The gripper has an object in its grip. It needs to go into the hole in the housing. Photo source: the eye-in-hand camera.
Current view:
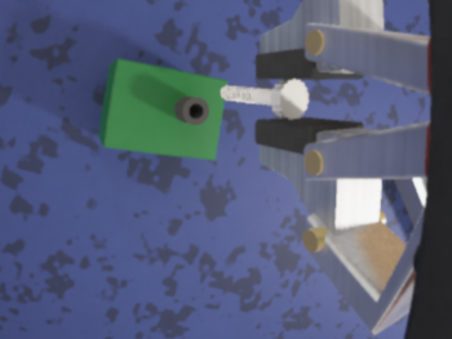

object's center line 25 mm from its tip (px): (286, 98)
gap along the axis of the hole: 1.8 mm
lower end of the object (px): (226, 92)
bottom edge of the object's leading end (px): (225, 99)

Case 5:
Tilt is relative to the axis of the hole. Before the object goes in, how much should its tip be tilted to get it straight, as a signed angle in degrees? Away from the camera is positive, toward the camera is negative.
+12°
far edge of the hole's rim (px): (203, 111)
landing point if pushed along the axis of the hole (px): (223, 92)

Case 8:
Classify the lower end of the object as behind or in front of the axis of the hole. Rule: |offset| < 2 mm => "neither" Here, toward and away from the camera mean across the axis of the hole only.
behind

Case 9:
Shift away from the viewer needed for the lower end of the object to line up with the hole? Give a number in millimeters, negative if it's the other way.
-7.9
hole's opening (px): (196, 111)

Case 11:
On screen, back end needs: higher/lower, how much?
Higher, 2°

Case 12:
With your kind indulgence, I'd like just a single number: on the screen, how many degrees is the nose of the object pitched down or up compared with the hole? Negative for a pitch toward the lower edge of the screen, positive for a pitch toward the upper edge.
+2°
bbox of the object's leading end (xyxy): [220, 85, 231, 99]
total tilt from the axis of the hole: 12°
